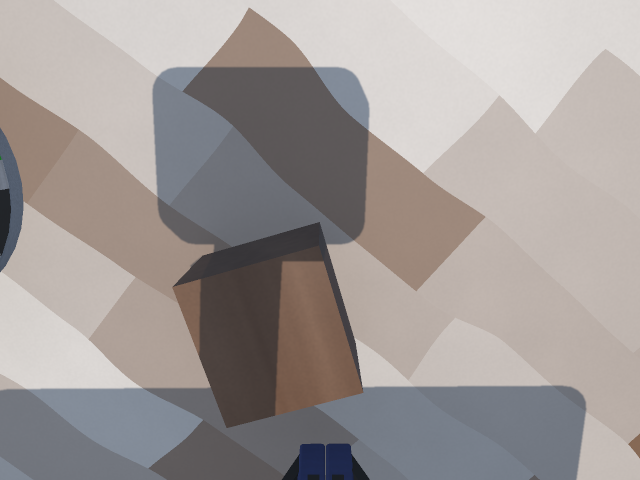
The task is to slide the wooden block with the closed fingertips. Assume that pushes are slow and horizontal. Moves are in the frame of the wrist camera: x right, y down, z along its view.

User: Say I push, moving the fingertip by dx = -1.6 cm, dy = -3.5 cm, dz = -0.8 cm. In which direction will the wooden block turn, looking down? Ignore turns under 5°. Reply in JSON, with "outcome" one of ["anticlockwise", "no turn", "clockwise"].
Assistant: {"outcome": "clockwise"}
